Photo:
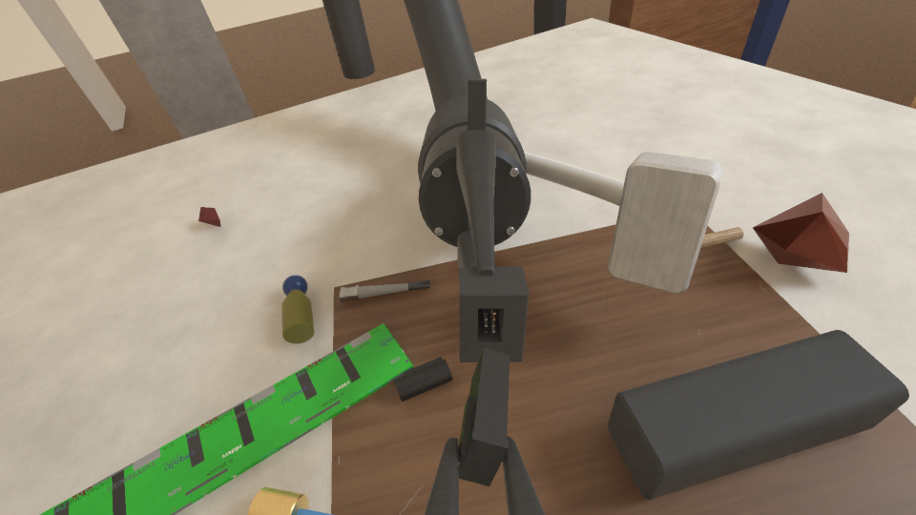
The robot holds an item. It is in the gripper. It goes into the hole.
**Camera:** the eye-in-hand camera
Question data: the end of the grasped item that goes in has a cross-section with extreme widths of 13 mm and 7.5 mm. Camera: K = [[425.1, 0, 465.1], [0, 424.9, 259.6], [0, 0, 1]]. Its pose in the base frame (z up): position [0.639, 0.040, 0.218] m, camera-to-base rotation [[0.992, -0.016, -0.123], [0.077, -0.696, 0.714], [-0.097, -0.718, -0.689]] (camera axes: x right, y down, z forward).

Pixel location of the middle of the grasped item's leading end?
(490, 367)
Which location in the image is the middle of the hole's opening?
(490, 325)
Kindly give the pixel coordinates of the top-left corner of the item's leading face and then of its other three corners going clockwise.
(483, 346), (510, 354), (496, 386), (471, 379)
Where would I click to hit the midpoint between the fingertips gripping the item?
(479, 443)
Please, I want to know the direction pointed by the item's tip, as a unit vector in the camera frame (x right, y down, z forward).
[0.12, -0.49, 0.86]
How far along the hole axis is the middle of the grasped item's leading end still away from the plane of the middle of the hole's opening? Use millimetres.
19.1 mm
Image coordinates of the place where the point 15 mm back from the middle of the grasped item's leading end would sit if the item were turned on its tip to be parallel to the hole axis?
(494, 410)
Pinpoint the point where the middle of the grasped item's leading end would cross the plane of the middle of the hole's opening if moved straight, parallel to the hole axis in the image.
(486, 324)
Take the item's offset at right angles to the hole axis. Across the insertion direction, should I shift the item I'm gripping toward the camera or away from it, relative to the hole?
I should shift it away from the camera.
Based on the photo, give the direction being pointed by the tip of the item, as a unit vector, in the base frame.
[0.02, 0.97, -0.25]
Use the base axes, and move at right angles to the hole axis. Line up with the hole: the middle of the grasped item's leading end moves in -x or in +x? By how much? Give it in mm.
1.3 mm +x
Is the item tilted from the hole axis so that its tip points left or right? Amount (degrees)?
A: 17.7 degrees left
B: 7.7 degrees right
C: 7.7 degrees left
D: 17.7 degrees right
B
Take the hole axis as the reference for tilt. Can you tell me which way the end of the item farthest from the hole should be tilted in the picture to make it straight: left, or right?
Right
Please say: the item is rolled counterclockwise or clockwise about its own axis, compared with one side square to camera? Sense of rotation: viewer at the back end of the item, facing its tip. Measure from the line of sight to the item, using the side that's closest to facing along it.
Clockwise
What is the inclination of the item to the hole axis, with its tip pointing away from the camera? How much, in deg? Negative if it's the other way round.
1.0
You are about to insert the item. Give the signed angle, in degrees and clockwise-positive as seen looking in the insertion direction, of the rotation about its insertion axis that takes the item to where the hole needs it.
-14.4°
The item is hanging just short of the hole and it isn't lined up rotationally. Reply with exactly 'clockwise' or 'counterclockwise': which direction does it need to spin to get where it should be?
counterclockwise
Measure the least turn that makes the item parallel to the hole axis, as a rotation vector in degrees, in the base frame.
[1, 2, 7]
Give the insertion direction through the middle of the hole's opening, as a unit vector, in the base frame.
[-0.12, 0.96, -0.24]
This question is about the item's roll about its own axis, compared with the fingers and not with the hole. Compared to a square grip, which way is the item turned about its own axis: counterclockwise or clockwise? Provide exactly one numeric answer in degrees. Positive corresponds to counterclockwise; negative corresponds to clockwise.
-15.7
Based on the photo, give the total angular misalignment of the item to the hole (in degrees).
7.7
